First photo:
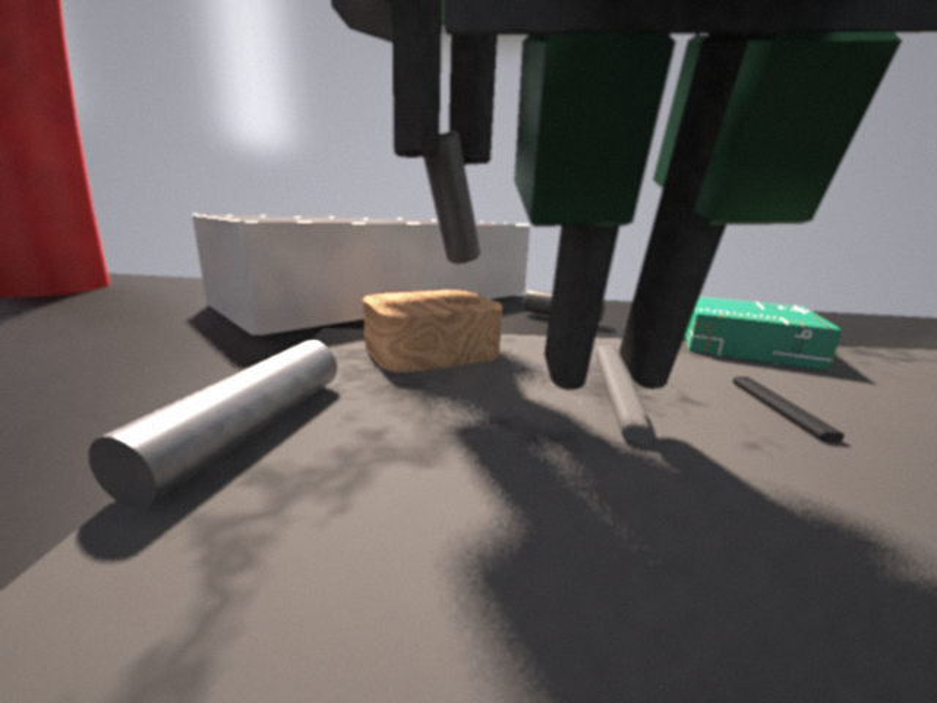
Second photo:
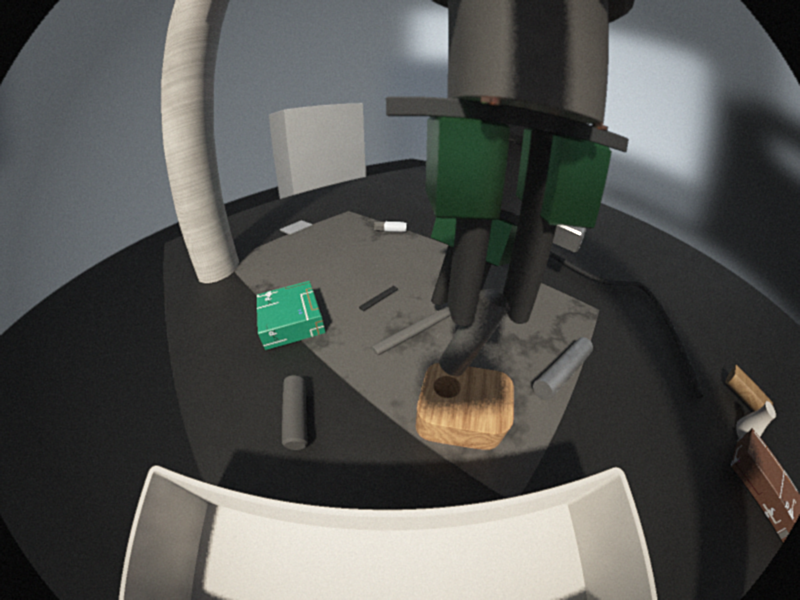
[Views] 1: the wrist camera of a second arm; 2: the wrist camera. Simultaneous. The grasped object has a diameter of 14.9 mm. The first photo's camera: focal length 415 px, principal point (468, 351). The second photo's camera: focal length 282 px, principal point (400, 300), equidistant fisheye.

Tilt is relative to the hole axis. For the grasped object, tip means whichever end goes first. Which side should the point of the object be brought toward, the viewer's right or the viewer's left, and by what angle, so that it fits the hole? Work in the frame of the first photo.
The viewer's left, 14°
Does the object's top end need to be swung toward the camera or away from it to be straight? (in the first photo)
The top end needs to be swung away from the camera.
